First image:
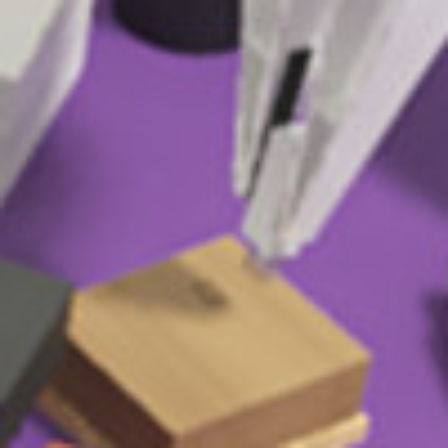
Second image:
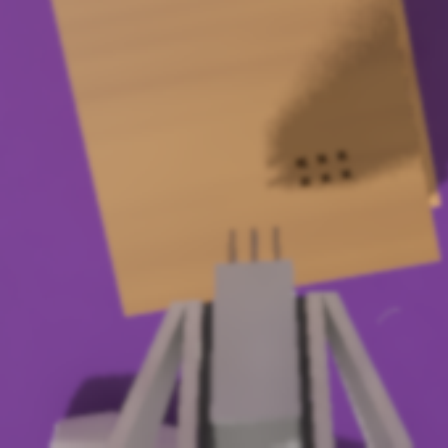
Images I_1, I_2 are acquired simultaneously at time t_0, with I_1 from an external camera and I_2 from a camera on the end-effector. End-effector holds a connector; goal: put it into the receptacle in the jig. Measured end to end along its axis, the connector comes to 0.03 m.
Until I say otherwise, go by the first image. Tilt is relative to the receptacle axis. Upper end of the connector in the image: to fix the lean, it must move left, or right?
left
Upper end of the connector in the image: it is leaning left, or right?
right
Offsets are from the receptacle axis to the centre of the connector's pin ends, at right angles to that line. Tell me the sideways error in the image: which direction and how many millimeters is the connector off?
Right, 7.8 mm
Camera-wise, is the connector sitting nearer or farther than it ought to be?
nearer
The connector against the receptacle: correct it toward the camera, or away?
away
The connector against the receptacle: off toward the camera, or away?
toward the camera
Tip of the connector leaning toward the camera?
Yes
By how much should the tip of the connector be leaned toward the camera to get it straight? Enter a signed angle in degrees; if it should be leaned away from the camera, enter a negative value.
-6°
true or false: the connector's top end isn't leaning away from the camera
false
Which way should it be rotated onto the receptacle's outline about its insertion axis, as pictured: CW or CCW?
CCW
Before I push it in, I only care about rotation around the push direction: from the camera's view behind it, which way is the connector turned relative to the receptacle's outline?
Clockwise
